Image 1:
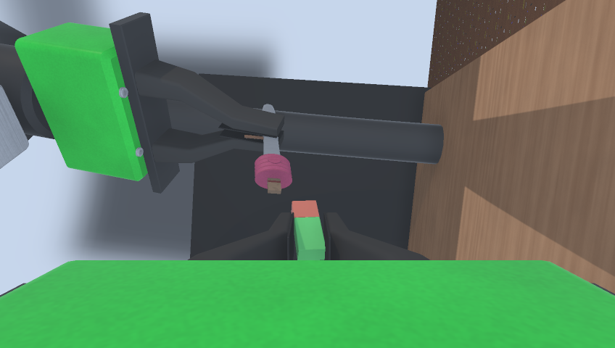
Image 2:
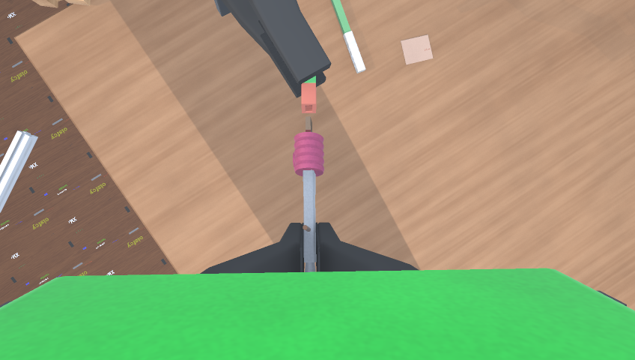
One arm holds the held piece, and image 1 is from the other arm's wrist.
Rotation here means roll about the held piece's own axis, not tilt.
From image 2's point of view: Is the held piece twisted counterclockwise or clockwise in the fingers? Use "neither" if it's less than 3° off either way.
counterclockwise
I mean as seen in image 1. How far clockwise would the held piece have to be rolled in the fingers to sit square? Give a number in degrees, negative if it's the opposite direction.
-6
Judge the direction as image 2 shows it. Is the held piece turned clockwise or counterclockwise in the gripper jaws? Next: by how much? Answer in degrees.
counterclockwise, 6°
